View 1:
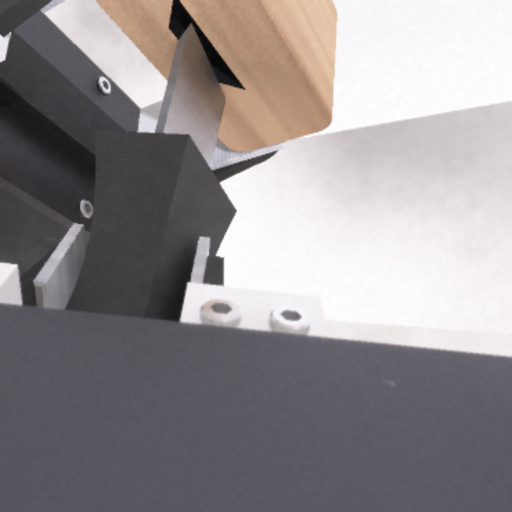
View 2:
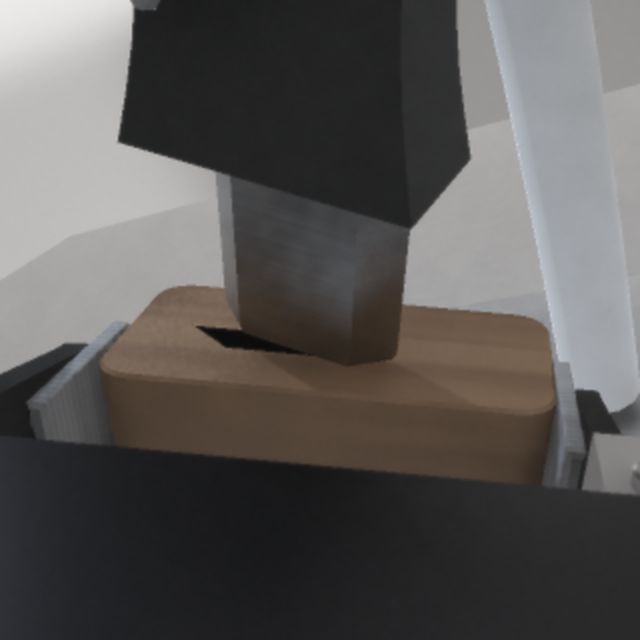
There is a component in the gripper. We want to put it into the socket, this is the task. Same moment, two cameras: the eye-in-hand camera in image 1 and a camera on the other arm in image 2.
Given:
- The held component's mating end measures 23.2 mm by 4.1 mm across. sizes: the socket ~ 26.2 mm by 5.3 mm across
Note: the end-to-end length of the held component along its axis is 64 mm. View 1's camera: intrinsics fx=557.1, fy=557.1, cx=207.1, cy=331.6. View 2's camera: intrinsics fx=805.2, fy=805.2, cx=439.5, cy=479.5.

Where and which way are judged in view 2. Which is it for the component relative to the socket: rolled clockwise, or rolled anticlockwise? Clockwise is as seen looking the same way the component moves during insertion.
Clockwise
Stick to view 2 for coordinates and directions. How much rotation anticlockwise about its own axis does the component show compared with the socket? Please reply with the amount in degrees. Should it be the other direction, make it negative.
-16
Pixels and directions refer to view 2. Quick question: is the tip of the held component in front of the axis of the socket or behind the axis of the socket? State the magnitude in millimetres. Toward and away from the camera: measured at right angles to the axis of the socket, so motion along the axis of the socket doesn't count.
1.5 mm in front
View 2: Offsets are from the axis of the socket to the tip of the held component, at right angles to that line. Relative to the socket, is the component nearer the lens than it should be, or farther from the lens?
Nearer
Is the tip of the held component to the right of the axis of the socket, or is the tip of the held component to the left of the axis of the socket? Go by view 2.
Right
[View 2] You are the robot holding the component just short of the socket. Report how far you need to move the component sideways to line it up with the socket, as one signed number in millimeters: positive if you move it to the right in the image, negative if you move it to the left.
-1.2 mm
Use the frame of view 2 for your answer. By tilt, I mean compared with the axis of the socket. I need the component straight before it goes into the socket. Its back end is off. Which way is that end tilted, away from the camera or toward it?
Toward the camera.
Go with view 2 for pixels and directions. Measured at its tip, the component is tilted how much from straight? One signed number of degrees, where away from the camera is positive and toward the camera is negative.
+10°
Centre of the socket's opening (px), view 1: (202, 51)
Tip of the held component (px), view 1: (200, 63)
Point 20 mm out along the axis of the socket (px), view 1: (190, 140)
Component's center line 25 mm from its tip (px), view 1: (172, 182)
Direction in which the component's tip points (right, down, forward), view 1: [0.21, -0.97, 0.13]
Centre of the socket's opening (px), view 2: (291, 344)
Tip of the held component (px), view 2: (302, 341)
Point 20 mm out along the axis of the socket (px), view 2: (285, 177)
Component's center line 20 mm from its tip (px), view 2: (302, 183)
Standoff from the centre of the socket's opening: 1.1 mm
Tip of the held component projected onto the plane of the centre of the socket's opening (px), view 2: (302, 349)
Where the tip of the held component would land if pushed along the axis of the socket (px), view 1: (201, 58)
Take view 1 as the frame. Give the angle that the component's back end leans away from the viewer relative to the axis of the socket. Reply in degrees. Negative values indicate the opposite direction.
9
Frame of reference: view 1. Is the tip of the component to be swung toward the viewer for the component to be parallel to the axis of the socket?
No
